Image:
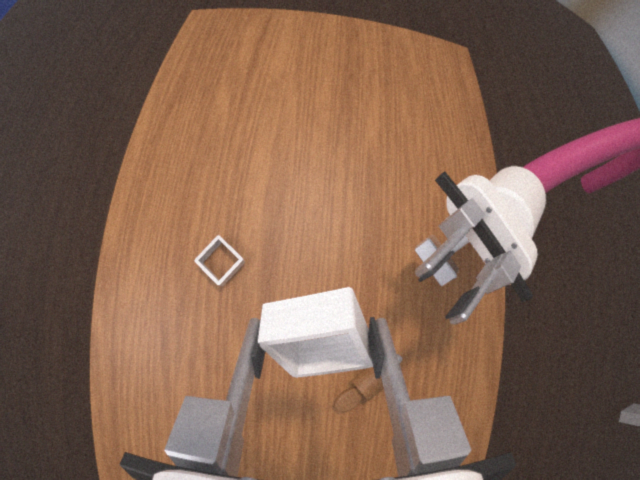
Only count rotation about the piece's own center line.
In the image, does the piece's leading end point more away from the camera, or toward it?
Away
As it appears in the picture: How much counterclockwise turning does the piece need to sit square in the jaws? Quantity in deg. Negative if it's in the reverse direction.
-18
